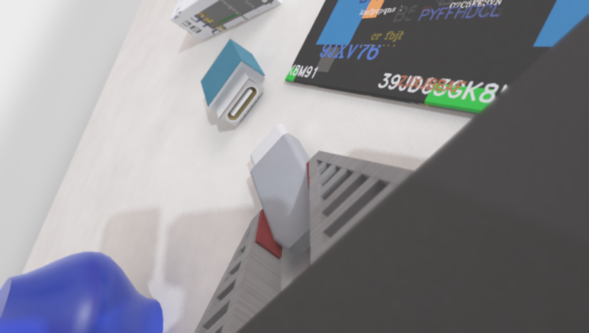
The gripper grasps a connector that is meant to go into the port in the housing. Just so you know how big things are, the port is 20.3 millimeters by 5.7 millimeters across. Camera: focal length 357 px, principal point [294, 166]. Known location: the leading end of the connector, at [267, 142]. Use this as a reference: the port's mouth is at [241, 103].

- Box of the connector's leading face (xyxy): [250, 123, 285, 159]
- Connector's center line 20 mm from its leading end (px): [281, 172]
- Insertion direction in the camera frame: [-0.31, -0.60, 0.73]
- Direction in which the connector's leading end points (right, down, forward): [-0.31, -0.60, 0.73]
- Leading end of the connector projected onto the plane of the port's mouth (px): [247, 98]

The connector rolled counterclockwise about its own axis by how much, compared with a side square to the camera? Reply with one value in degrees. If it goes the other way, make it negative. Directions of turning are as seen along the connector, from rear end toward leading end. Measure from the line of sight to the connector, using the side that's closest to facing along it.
28

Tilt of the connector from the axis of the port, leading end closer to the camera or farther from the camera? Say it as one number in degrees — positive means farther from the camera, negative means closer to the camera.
0

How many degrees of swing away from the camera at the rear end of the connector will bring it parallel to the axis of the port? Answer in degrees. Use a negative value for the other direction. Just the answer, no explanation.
0
